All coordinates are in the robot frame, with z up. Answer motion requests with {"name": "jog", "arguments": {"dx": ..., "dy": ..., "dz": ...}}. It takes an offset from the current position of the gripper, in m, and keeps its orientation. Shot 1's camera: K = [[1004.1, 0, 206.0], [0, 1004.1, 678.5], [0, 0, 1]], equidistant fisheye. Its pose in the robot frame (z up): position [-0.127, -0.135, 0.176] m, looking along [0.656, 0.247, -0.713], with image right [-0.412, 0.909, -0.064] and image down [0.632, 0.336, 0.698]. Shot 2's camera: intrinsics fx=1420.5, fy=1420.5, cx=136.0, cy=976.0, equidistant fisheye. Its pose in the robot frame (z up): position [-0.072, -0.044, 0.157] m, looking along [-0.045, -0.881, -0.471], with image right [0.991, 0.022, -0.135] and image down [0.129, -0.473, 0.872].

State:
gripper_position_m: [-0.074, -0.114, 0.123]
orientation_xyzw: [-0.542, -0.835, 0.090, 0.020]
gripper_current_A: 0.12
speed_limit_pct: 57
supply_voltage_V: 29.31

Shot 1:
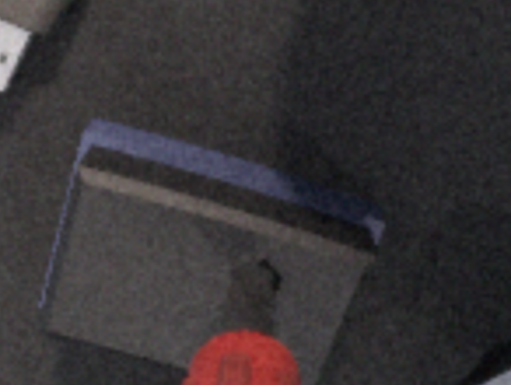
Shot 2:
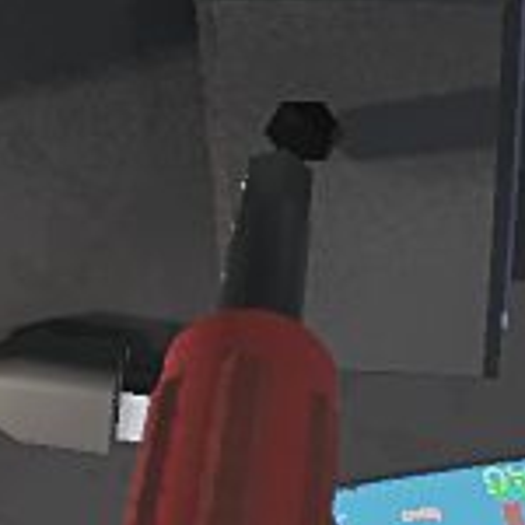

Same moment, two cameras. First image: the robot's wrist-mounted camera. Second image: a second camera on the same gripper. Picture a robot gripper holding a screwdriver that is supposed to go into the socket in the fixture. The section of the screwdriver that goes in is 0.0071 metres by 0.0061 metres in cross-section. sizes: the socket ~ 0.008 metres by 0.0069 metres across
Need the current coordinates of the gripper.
[-0.074, -0.114, 0.123]
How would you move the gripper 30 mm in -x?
{"name": "jog", "arguments": {"dx": -0.030, "dy": 0.000, "dz": 0.000}}
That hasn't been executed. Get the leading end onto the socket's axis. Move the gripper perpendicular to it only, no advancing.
{"name": "jog", "arguments": {"dx": 0.002, "dy": 0.002, "dz": 0.000}}
